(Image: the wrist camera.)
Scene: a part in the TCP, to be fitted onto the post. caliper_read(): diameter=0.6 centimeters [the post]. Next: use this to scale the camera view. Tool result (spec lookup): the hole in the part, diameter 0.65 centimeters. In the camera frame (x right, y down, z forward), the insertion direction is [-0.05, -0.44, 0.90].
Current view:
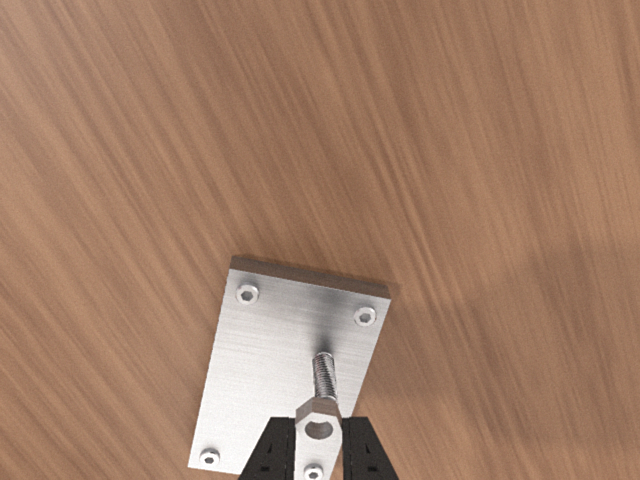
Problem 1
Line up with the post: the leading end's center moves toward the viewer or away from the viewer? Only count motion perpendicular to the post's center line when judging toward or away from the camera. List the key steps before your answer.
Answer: Leading end at [319, 412], post at [326, 405]
Gap along the axis ≈ 3.4 mm
Pushed straight on, it lands at [318, 402]
Its miss has a component of 3.5 px toward the viewer
Scale that way ≈ 3.29 px/mm
Offset = 3.5 / 3.29 = 1.1 mm
Answer: away
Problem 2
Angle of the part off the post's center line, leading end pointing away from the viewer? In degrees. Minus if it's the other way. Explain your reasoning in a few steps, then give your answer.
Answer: If it were straight, the part would be seen about 42° from end-on
It's seen about 46° from end-on
Its tail end leans 46 - 42 = 4° away from the viewer, so its leading end points toward the viewer
Answer: -4
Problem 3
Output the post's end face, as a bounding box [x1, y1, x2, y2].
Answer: [314, 396, 338, 415]
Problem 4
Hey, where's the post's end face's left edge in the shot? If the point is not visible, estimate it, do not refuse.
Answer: [314, 406]
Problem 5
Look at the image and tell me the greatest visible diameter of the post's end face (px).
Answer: 24 px
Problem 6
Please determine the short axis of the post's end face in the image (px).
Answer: 19 px
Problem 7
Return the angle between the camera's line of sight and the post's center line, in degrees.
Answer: 41°
